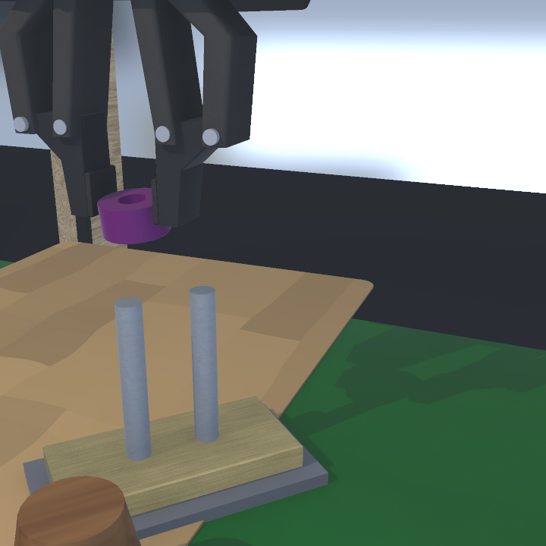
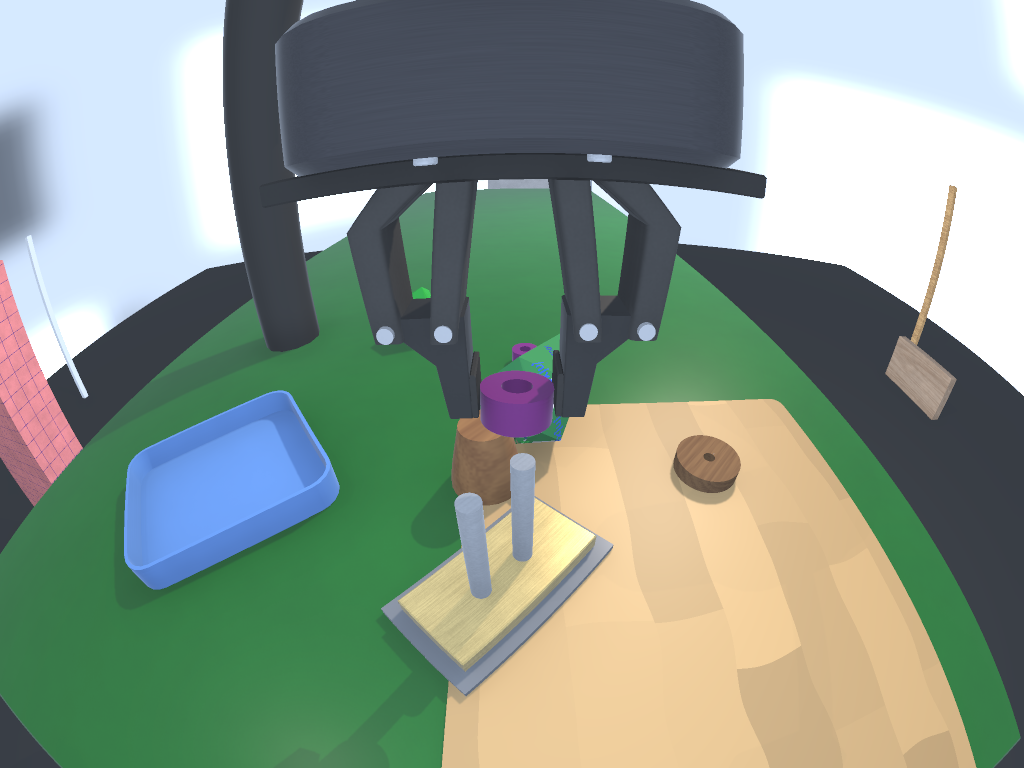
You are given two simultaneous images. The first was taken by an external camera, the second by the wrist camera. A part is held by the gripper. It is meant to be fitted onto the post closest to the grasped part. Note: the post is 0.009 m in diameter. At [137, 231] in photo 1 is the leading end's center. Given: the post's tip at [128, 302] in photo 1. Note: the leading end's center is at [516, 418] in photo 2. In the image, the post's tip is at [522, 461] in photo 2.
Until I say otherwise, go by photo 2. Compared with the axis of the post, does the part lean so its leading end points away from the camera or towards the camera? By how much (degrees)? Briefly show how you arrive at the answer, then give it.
Leading end at [516, 418]
10 mm back along its center line: [517, 389]
If it were straight, that would be at [515, 391]
The difference has a component of 2.2 px away from the camera
At about 1.89 px/mm, that's 2.2 / 1.89 = 1.2 mm
Its upper end leans asin(1.2 / 10) = 7° that way, so its leading end points towards the camera
Answer: towards, 7 degrees

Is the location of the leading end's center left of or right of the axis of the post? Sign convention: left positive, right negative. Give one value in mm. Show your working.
Leading end at [516, 418], post at [522, 461]
Gap along the axis ≈ 23.2 mm
Pushed straight on, it lands at [517, 472]
Its miss has a component of 5.6 px left
Scale that way ≈ 2.89 px/mm
Offset = 5.6 / 2.89 = 1.9 mm
Answer: 1.9

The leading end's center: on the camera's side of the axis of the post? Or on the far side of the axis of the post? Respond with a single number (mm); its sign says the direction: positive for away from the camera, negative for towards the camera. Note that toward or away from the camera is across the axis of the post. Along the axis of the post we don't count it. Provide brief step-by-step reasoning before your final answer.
Photo 2: leading end at [516, 418], post at [522, 461]
Photo 1: leading end at [137, 231], post at [128, 302]
Let g be the gap along the axis, d the offset away from photo 2's camera, and s the offset to the right in photo 2
s ≈ -1.9 mm
In photo 2 it looks 13.3 mm out along the axis: 0.72 g + 0.69 d + 0.01 s = 13.3
In photo 1 it looks 22.7 mm out along the axis: 0.93 g - 0.3 d + 0.21 s = 22.7
Solving: g = 23.2 mm, d = -4.9 mm
Answer: -4.9

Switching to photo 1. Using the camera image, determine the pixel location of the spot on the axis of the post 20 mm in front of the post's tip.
[124, 244]

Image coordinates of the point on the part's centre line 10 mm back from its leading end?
[132, 202]

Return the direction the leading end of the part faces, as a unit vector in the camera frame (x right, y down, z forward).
[0.07, 0.90, 0.43]

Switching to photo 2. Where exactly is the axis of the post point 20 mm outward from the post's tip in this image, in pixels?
[522, 416]

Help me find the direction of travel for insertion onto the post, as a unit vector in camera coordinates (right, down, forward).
[0.03, 0.84, 0.54]

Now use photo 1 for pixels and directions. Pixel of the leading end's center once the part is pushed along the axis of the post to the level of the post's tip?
[141, 298]
